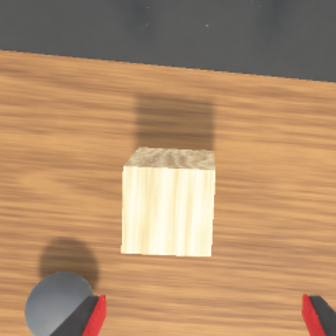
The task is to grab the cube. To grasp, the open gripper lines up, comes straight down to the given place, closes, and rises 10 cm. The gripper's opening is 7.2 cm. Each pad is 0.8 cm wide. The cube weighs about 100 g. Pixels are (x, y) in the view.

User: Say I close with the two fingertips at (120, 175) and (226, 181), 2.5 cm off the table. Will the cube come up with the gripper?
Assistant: Yes.
